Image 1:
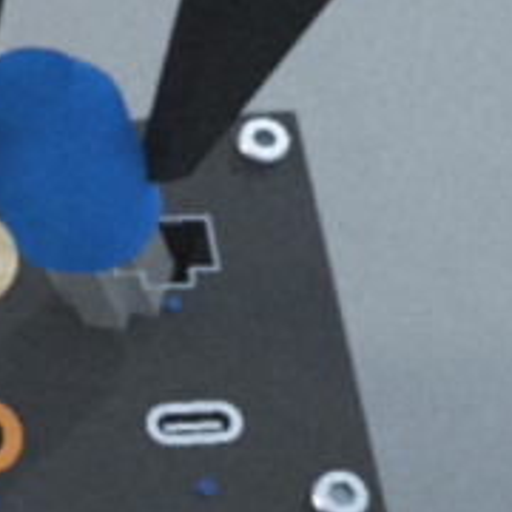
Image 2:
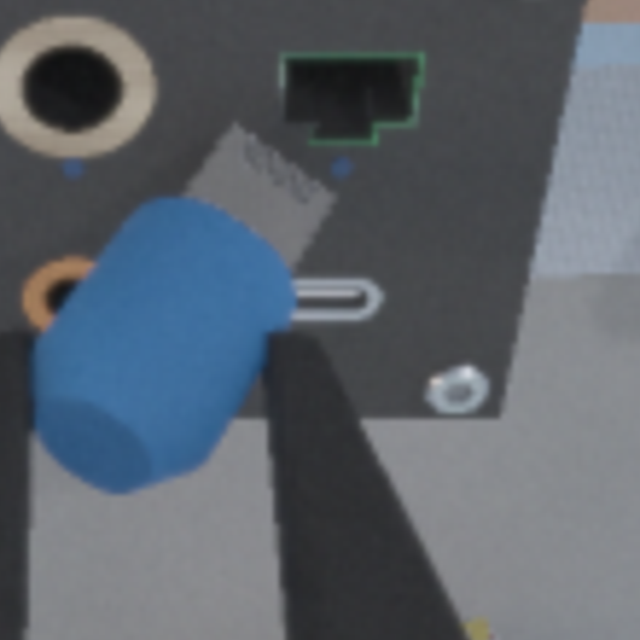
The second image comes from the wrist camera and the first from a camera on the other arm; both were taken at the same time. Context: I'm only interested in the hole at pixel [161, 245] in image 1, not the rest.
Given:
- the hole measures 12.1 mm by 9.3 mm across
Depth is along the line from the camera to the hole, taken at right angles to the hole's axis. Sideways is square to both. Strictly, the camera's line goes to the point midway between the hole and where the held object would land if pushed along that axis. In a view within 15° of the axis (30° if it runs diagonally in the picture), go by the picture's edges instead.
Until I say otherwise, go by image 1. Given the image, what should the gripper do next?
Tilt the held object's back end 22 deg to the right and 10 deg further from the camera, pivoting on its tip. Turn it 27 deg anticlockwise, as seen from its back end. Move the held object 3 mm to the right and 10 mm further from the camera. Then push it straight in.
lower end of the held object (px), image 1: (119, 286)
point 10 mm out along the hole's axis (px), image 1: (180, 194)
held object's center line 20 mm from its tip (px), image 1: (75, 194)
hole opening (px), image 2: (349, 89)
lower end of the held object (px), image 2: (269, 180)
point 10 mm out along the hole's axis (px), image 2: (361, 151)
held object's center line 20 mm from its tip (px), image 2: (187, 303)
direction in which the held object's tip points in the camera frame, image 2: [0.42, -0.61, 0.67]
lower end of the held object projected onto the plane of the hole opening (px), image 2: (266, 159)
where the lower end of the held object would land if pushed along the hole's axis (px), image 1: (113, 302)
